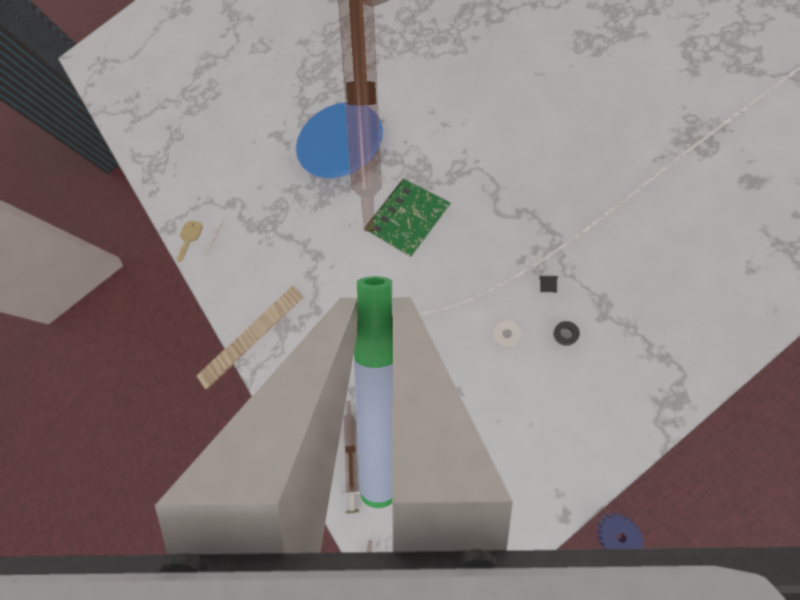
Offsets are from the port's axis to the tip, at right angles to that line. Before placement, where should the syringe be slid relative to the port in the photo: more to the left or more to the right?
It should be slid more to the right.
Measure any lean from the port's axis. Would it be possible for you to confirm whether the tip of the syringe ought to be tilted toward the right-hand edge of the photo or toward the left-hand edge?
It ought to be tilted toward the left-hand edge.
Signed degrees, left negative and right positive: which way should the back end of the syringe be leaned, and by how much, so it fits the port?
+2°
